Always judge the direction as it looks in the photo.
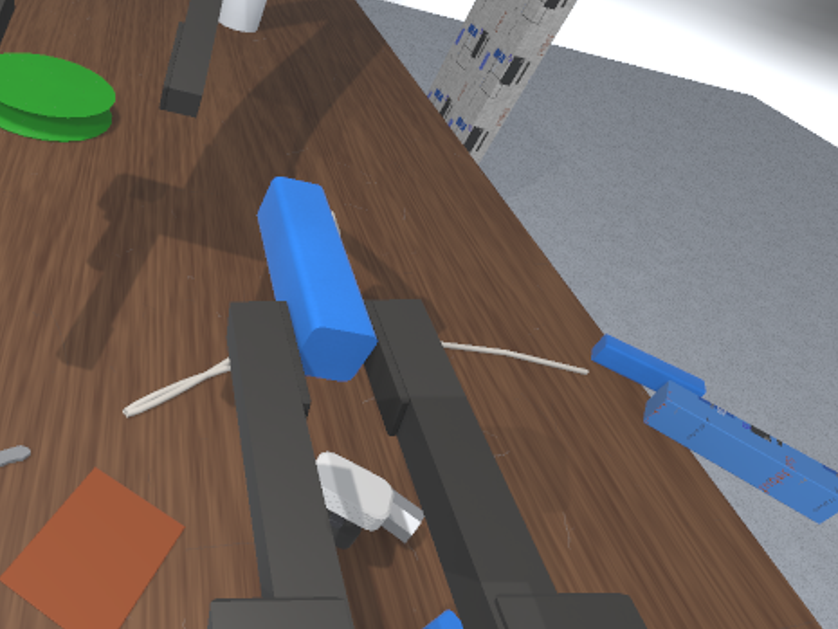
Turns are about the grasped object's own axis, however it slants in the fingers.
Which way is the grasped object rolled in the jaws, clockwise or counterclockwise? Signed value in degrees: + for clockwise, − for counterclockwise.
+14.9
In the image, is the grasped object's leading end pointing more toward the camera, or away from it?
Away
